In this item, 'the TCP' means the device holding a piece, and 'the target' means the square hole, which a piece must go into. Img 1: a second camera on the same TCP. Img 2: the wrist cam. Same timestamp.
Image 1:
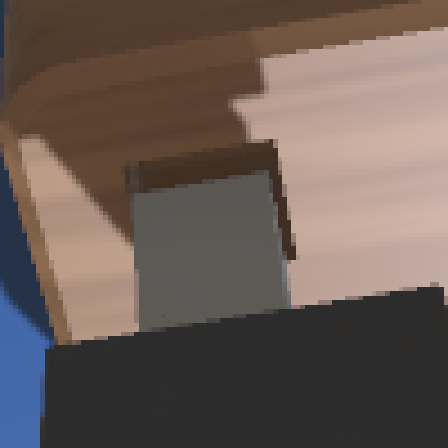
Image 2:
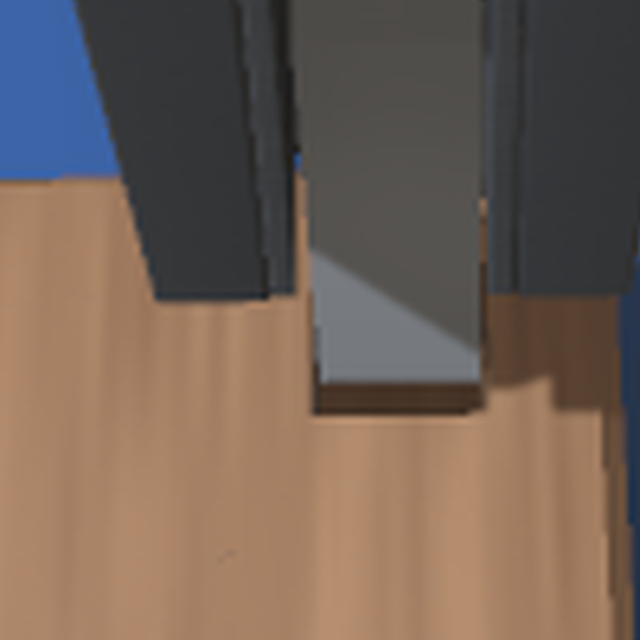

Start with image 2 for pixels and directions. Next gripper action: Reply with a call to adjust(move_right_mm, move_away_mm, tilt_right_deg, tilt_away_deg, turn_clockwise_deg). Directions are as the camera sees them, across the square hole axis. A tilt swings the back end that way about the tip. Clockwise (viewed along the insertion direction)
adjust(0.0, -0.2, 0, 0, 0)

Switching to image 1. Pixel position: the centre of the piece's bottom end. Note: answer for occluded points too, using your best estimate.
(211, 236)

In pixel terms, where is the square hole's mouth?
(211, 213)

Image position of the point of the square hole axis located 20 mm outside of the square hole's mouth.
(228, 393)

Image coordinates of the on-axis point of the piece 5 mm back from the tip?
(215, 279)

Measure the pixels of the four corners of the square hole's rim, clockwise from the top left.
(122, 165), (274, 138), (297, 260), (151, 284)

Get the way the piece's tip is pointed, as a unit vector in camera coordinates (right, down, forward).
[-0.01, -0.65, 0.76]

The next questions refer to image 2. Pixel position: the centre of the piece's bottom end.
(398, 312)

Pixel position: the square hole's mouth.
(399, 338)

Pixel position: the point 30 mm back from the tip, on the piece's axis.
(387, 18)

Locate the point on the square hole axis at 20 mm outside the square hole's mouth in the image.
(394, 157)

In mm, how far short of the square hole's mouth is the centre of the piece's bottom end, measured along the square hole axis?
2.8 mm

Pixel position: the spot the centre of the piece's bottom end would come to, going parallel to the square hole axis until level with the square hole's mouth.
(399, 336)

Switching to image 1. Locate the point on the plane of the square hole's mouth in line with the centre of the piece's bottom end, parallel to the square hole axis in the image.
(209, 213)
